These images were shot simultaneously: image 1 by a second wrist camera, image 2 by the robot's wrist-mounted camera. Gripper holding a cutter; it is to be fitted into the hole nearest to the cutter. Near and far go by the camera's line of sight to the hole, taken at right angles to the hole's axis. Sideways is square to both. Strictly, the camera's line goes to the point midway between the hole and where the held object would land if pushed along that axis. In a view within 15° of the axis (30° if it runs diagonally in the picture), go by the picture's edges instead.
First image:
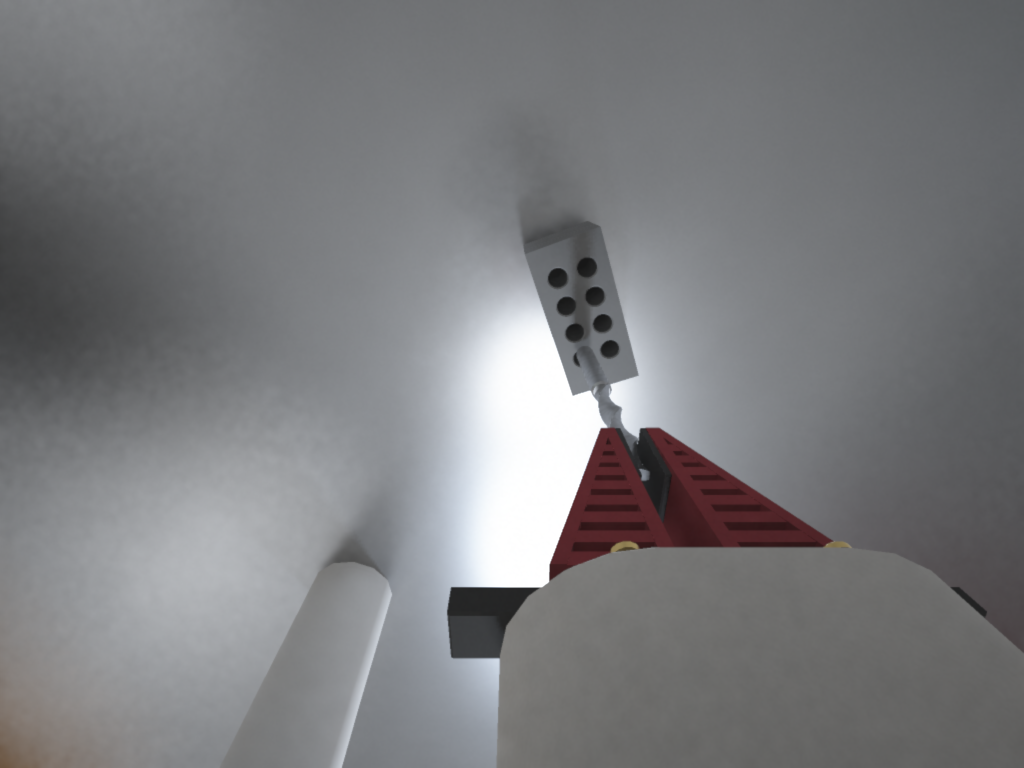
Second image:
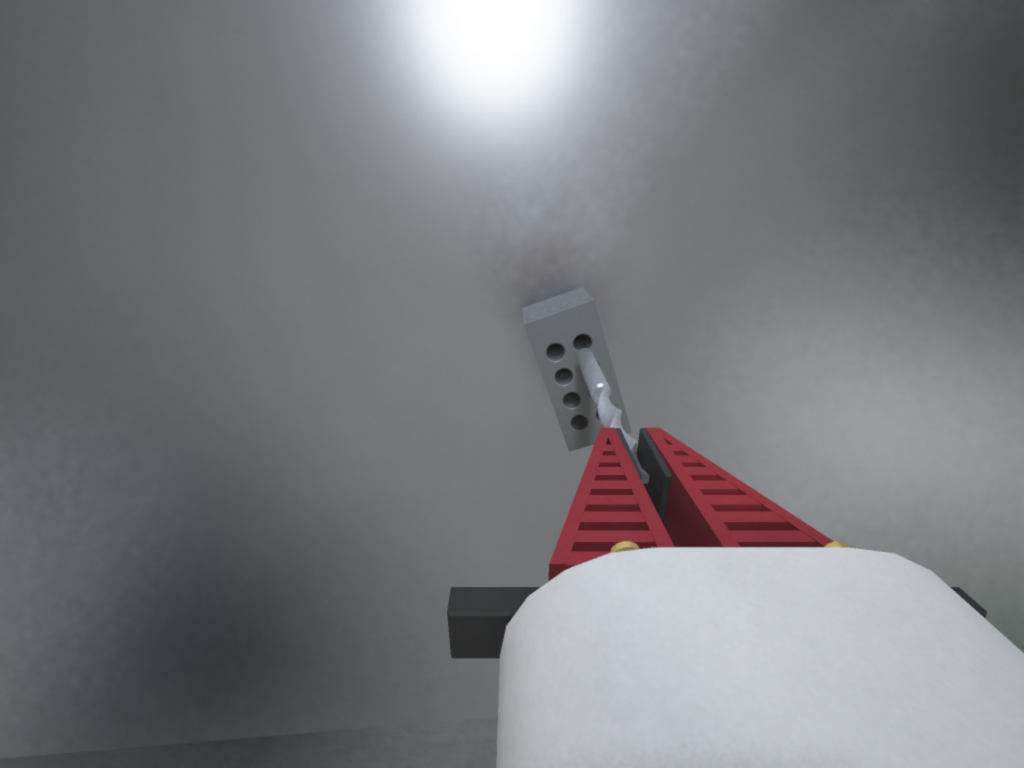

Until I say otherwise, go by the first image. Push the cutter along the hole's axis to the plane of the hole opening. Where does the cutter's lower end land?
x=582, y=349
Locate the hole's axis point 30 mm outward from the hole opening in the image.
x=592, y=382
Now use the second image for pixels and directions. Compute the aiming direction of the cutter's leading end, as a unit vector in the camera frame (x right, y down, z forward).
[0.00, -0.40, 0.92]
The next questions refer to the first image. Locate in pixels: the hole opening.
x=582, y=358
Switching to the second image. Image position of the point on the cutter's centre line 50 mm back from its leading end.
x=603, y=399
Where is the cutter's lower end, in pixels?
x=584, y=355
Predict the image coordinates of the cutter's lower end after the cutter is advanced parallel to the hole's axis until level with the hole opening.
x=582, y=352
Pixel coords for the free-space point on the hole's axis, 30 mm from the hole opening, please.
x=593, y=363
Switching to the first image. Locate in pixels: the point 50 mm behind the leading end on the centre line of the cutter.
x=604, y=396
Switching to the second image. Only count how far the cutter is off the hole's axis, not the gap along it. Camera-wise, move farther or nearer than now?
Nearer
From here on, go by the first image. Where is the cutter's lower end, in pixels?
x=584, y=353
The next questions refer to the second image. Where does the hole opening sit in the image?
x=582, y=343
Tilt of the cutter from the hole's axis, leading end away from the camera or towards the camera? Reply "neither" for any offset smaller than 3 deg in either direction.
neither
